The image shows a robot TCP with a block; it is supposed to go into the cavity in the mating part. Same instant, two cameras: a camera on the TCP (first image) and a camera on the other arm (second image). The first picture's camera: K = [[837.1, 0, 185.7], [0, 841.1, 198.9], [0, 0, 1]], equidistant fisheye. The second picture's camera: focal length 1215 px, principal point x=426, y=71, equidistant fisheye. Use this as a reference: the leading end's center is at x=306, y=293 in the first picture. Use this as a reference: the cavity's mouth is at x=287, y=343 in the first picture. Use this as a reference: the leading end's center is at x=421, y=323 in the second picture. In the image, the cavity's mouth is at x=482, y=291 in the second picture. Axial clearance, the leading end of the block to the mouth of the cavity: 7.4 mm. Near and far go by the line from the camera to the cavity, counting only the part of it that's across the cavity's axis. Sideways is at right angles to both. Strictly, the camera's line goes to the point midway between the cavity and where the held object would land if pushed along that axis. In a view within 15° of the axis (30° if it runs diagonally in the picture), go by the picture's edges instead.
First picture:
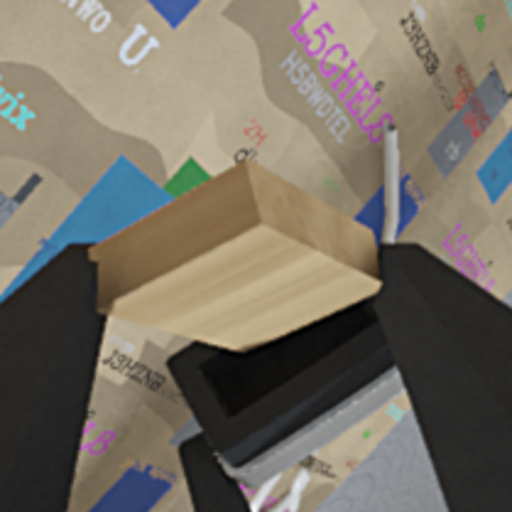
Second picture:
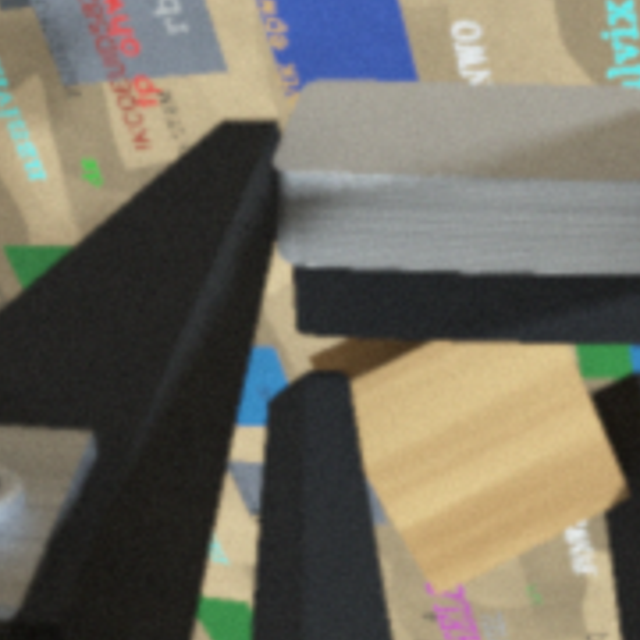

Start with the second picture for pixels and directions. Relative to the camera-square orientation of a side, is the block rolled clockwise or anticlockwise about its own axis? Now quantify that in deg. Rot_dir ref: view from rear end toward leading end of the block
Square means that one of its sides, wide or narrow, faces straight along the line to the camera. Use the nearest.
2 deg clockwise
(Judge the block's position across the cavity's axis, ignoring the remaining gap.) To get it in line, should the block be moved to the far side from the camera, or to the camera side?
To the camera side, 3.4 mm.
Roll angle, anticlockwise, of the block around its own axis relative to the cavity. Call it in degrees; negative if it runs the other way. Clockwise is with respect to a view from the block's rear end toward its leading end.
-20
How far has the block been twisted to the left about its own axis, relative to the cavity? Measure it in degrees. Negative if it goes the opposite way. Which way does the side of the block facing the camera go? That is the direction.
-20
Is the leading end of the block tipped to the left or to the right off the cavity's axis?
Left
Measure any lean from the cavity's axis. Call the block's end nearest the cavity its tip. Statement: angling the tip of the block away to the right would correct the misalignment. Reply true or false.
true
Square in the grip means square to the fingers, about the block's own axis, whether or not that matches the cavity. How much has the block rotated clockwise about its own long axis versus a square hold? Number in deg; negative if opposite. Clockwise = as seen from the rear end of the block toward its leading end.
-14
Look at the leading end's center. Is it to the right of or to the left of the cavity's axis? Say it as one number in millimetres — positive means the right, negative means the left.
-8.1
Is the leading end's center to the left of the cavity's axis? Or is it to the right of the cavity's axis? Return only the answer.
Left
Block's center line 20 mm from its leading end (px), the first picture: x=247, y=270
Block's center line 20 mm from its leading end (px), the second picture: x=473, y=428
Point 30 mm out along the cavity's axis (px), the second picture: x=478, y=463
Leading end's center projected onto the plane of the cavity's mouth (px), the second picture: x=421, y=277
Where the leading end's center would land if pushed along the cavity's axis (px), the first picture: x=314, y=309
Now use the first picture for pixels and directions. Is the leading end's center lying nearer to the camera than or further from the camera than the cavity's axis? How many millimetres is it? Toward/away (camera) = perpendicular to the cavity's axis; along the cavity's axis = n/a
3.8 mm further
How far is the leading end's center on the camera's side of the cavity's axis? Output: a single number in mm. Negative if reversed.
-3.8
